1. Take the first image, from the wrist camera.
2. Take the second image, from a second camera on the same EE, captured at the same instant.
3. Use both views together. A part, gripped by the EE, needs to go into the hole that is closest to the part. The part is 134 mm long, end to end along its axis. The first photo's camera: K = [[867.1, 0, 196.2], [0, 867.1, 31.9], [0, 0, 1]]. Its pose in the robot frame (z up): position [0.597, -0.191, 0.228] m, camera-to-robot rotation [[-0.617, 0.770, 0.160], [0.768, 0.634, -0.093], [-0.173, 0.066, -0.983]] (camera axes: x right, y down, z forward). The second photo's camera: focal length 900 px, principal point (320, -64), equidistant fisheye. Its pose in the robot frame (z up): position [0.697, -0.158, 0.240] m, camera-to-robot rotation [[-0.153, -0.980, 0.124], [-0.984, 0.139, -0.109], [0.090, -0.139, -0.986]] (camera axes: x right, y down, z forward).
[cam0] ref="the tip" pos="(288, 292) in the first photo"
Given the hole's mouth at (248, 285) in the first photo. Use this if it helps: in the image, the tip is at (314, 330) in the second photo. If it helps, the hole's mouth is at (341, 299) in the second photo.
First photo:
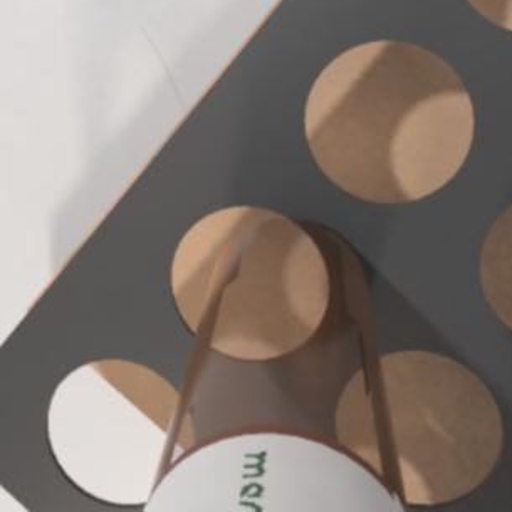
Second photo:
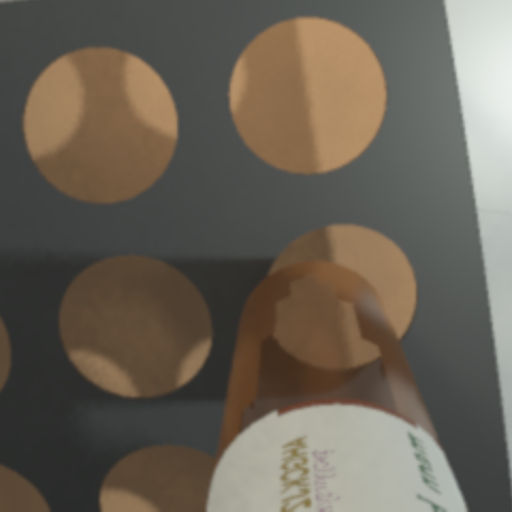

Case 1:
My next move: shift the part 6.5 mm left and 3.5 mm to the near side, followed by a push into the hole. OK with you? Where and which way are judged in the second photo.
No. That move goes the wrong way. Tilt the part's tail end 3° right, pivoting on its tip. Move the part 6.5 mm right and 3.5 mm to the near side. Then push it straight in.
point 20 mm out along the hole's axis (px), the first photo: (233, 330)
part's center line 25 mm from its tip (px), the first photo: (285, 359)
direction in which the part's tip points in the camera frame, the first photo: [0.13, -0.10, 0.99]
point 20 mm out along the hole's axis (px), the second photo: (355, 330)
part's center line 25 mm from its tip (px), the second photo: (319, 379)
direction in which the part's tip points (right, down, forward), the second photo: [-0.04, 0.12, 0.99]
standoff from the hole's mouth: 1.9 mm
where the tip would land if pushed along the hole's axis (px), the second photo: (313, 327)
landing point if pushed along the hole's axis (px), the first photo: (289, 288)

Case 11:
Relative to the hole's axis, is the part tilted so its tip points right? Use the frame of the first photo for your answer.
no
